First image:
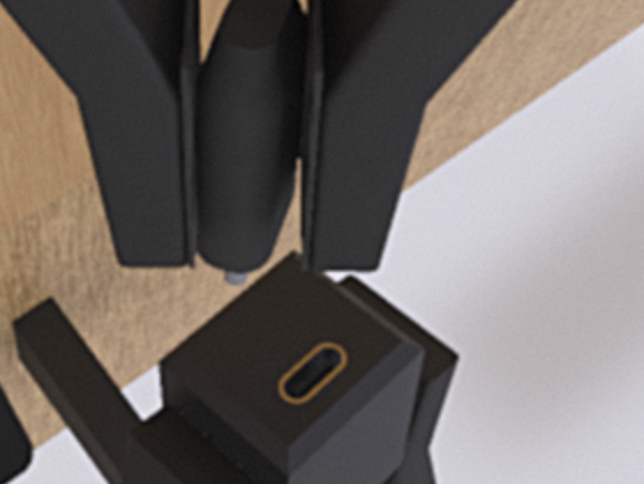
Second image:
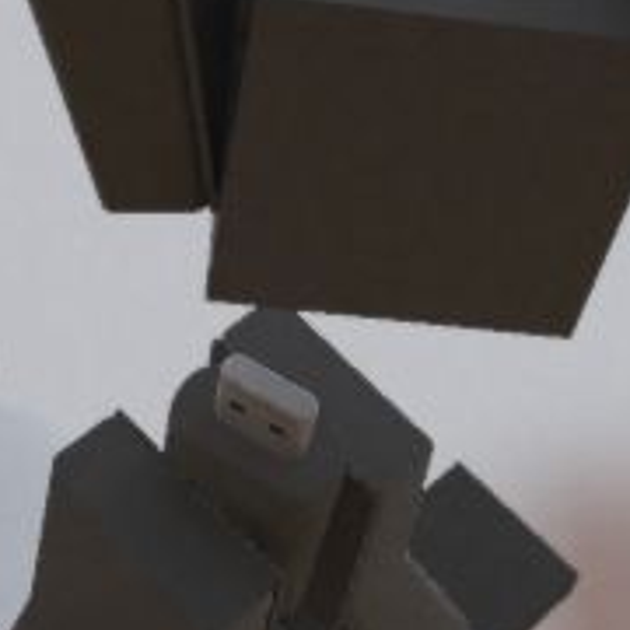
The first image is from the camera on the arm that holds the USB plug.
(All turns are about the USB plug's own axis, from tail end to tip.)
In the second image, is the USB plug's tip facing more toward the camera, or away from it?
toward

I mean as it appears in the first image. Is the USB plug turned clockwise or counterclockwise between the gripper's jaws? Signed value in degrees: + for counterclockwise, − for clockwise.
-16.7

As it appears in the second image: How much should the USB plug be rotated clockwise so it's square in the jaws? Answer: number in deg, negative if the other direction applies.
16.7

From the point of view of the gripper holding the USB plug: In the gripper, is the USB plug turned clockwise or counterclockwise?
clockwise
